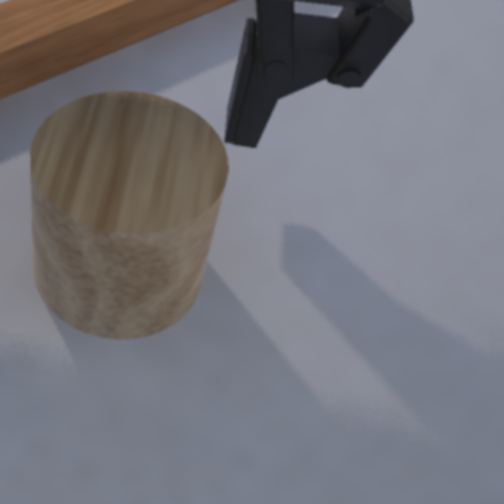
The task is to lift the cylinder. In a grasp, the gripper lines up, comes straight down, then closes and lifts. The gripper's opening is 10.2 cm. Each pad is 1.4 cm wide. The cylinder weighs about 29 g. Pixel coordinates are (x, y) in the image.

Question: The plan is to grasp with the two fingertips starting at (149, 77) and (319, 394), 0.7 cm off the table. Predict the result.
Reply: A finger catches its edge, and pushes it aside.
